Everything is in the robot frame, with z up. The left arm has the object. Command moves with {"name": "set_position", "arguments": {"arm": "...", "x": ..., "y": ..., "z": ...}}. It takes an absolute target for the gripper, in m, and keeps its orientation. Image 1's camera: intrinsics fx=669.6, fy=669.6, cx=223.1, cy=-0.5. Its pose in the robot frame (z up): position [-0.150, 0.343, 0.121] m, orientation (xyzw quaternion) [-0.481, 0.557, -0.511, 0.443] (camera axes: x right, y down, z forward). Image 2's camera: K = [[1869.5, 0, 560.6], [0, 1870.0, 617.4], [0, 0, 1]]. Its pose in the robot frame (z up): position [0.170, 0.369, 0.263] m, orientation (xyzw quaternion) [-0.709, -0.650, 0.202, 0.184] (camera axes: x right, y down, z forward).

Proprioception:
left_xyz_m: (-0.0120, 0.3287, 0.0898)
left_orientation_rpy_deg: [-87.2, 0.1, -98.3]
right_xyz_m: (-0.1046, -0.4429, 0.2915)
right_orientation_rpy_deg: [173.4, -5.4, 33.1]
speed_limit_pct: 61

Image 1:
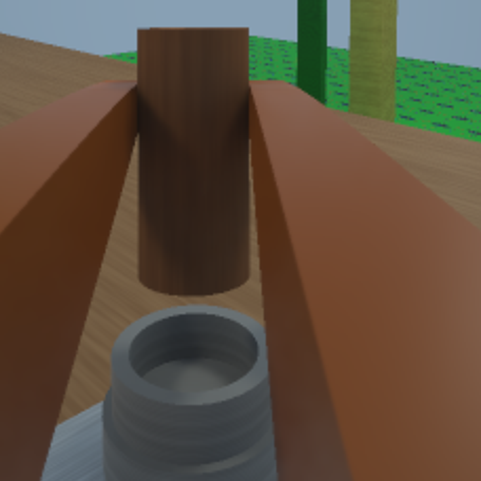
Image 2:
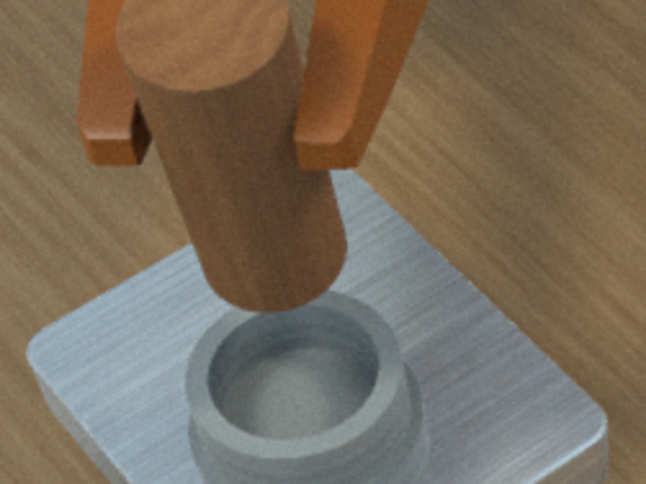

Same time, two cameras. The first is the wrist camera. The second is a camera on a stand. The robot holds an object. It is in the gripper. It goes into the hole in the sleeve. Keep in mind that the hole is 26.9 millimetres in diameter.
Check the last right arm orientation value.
[173.4, -5.4, 33.1]
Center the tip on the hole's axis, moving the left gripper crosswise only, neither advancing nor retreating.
{"name": "set_position", "arguments": {"arm": "left", "x": -0.0054, "y": 0.3282, "z": 0.0898}}
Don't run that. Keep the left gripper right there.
{"name": "set_position", "arguments": {"arm": "left", "x": -0.0120, "y": 0.3287, "z": 0.0898}}
